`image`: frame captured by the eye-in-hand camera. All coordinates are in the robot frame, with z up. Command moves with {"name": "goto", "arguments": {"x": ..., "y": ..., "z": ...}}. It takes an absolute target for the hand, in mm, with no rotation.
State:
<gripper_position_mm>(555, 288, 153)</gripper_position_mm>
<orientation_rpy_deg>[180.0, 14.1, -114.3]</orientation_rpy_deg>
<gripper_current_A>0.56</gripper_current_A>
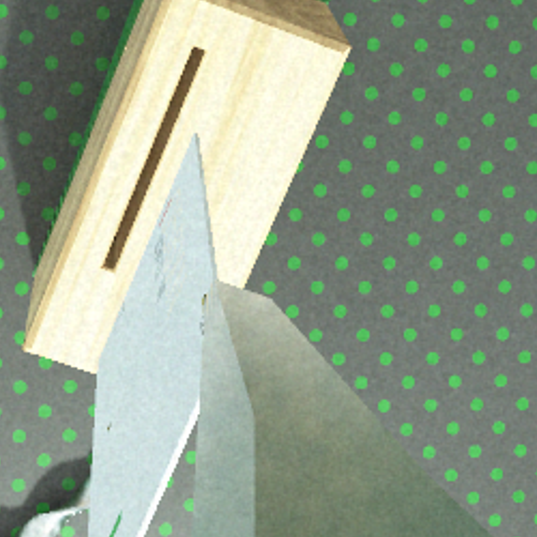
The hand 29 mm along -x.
{"name": "goto", "arguments": {"x": 526, "y": 288, "z": 153}}
